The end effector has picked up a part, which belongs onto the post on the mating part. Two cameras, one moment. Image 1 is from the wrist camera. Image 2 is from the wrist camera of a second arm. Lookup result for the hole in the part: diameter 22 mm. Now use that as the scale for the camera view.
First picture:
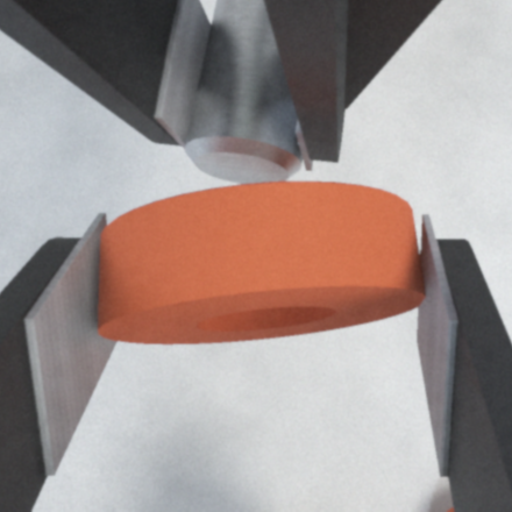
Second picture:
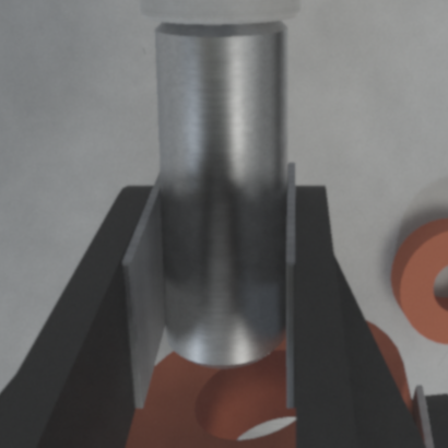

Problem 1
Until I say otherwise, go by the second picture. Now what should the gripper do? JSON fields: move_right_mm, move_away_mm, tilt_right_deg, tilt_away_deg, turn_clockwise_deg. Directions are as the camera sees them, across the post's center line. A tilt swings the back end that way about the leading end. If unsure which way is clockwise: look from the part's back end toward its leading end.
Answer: {"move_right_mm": -4.9, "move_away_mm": 0.2, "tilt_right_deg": -13, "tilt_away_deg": 1, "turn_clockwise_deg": 0}
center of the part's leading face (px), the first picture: (261, 230)
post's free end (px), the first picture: (241, 169)
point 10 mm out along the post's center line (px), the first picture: (231, 226)
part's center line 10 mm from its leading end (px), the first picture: (265, 291)
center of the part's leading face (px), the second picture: (257, 390)
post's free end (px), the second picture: (227, 338)
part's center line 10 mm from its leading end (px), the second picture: (270, 441)
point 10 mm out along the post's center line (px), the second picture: (228, 391)
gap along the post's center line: 10.0 mm
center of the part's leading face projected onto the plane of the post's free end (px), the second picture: (257, 337)
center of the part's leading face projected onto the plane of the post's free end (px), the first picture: (270, 173)
